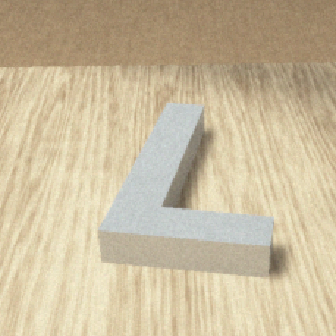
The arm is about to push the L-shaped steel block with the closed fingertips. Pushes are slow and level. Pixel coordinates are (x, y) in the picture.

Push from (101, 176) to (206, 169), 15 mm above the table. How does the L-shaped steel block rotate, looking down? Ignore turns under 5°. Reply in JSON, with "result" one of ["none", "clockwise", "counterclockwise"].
{"result": "clockwise"}
